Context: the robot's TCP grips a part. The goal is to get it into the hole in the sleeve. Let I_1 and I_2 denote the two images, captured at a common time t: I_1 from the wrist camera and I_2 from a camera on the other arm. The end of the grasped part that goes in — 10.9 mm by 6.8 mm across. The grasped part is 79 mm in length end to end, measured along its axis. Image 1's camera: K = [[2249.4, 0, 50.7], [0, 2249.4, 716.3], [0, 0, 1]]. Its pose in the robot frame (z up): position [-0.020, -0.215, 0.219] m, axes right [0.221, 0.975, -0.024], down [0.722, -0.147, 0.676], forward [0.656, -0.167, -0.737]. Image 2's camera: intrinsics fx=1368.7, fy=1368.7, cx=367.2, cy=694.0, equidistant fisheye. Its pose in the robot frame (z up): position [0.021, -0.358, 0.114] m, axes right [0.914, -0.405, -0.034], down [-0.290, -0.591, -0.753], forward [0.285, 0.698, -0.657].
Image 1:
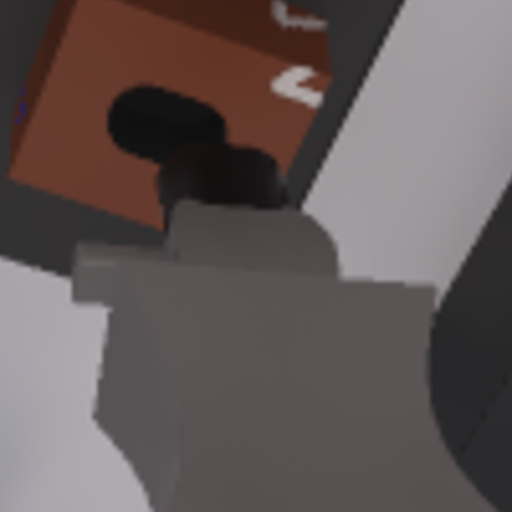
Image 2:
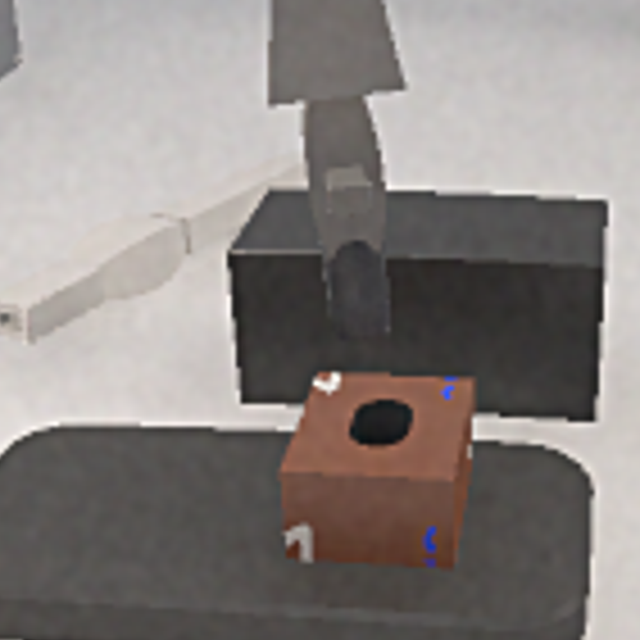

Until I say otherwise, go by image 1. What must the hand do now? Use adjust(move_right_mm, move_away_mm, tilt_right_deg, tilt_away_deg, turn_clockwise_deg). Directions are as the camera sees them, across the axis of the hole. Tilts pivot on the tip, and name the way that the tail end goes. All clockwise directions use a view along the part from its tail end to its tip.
adjust(-4.3, 0.9, -5, 3, 13)
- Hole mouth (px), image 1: (167, 128)
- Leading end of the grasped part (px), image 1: (218, 178)
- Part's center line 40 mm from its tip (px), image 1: (281, 429)
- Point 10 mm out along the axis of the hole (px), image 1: (169, 184)
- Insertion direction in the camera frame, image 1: [0.02, -0.68, 0.74]
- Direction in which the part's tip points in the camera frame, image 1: [-0.06, -0.63, 0.77]
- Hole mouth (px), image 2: (381, 422)
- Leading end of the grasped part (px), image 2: (360, 323)
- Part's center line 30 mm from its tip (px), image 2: (331, 69)
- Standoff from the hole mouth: 11 mm
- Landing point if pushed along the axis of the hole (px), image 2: (364, 406)
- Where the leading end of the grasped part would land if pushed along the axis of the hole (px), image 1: (215, 117)
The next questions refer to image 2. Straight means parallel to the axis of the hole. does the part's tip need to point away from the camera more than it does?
yes
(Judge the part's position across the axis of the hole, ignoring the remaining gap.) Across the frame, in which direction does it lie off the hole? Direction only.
left
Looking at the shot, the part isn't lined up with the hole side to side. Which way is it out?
Left
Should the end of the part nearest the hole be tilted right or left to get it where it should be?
left
